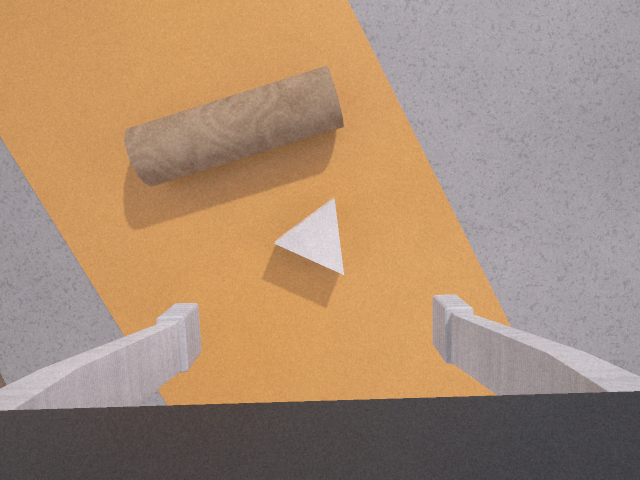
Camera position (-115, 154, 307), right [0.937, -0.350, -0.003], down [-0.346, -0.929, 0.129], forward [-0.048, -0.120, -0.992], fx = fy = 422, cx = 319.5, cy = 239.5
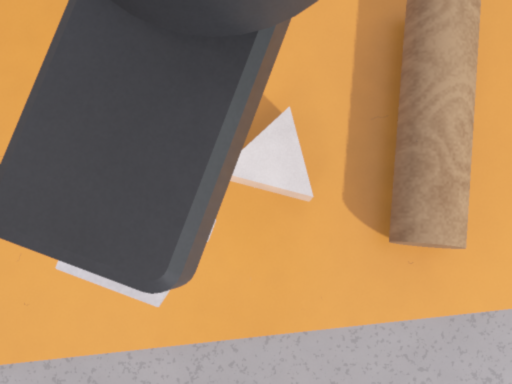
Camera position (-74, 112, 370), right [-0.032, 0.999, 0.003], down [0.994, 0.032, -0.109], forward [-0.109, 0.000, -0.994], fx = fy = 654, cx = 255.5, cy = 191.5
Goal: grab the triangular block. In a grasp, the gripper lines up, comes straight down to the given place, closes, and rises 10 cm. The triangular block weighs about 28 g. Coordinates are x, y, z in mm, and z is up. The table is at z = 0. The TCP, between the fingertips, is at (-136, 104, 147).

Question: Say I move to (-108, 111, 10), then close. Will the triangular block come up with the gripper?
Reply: No.
